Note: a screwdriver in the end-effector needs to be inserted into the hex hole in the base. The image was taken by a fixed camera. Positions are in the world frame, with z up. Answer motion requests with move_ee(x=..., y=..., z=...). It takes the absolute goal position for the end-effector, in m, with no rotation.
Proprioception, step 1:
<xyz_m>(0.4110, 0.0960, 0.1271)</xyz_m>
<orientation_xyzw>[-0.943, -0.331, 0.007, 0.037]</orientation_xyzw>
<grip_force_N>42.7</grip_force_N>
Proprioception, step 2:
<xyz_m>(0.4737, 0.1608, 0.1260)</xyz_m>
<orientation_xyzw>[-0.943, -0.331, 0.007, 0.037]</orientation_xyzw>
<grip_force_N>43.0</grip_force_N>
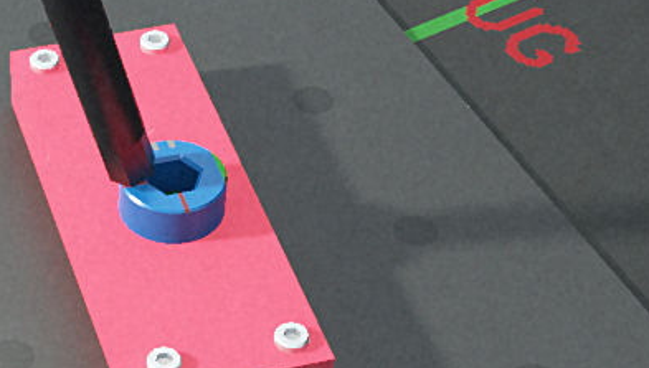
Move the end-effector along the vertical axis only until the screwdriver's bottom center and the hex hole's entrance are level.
move_ee(x=0.4737, y=0.1608, z=0.1248)
